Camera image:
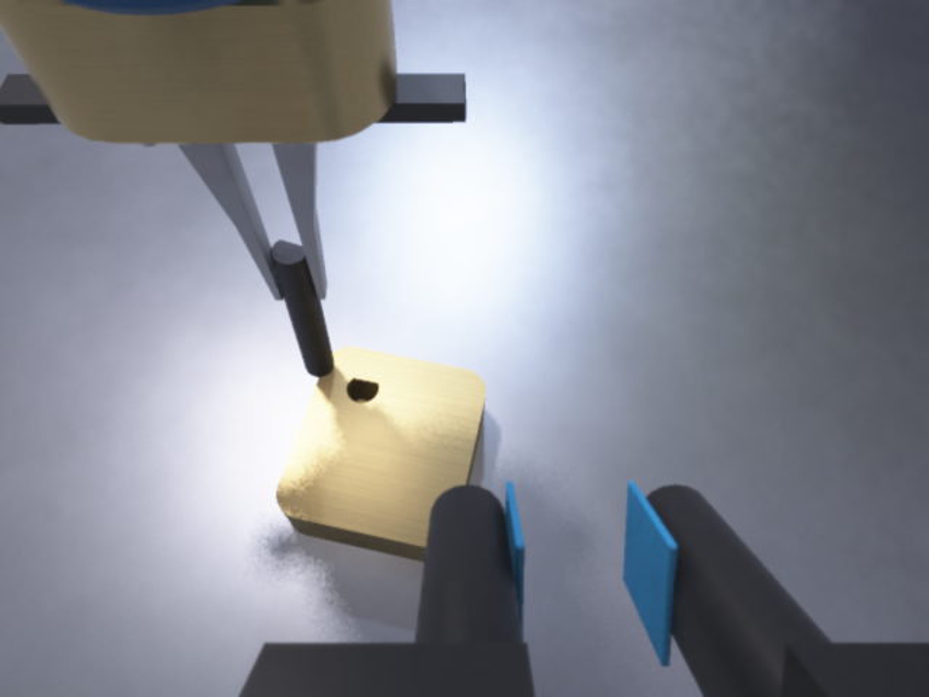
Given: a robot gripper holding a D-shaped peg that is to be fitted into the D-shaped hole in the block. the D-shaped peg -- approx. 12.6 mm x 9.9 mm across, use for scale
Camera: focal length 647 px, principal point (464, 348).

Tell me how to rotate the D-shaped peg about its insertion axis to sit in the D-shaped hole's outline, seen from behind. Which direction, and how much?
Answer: Counterclockwise, 5.9 degrees
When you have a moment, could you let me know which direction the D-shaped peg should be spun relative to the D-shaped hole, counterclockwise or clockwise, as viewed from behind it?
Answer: Counterclockwise
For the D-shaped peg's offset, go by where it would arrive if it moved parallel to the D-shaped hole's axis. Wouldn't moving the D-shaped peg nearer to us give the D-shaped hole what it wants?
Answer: Yes
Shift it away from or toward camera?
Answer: Toward
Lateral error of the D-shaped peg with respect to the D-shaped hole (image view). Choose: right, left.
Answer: Left
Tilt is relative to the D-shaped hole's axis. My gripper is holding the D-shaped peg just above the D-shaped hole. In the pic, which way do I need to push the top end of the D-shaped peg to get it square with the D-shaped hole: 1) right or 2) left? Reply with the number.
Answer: 2
